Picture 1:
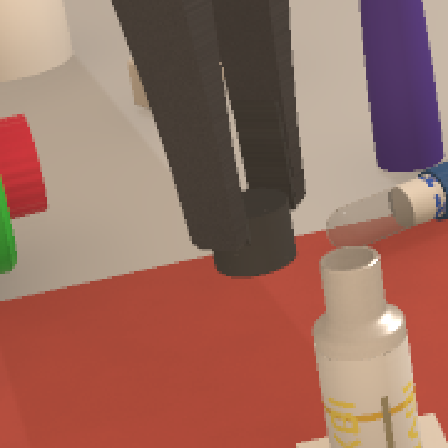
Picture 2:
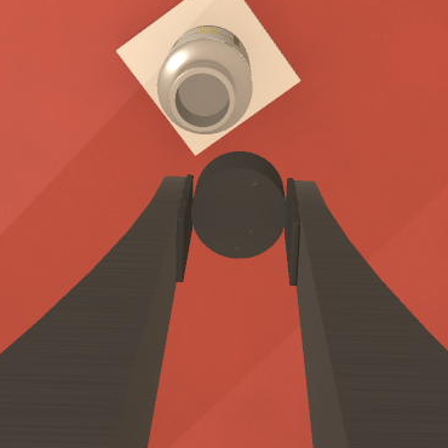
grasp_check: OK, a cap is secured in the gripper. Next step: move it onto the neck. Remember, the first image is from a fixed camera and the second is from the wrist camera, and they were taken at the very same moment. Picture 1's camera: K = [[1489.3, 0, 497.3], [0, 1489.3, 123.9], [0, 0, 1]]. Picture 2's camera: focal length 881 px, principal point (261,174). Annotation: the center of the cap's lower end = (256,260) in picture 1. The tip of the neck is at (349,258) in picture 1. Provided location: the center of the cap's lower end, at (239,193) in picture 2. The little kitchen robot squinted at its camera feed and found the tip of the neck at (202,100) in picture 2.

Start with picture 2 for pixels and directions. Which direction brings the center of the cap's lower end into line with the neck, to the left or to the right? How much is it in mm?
Left, 7 mm
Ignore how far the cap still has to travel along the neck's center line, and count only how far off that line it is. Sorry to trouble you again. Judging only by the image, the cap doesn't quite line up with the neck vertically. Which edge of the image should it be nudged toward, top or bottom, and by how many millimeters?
Top, 17 mm
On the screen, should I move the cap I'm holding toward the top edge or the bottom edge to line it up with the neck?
top
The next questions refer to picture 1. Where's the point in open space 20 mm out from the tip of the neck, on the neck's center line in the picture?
(335,166)
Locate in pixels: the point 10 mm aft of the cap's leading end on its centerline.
(248,214)
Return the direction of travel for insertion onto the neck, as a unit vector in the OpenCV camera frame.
[0.09, 0.93, 0.35]
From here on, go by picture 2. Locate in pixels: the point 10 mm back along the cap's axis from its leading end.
(239,210)
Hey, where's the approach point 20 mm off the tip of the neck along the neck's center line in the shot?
(198,121)
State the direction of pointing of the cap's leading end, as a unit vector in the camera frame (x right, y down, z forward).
[-0.01, -0.26, 0.96]
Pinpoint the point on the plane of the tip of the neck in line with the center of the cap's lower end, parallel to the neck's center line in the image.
(239,191)
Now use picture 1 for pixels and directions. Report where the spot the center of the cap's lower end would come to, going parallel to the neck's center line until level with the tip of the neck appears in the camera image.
(257,266)
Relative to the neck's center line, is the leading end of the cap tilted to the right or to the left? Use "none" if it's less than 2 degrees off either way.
none
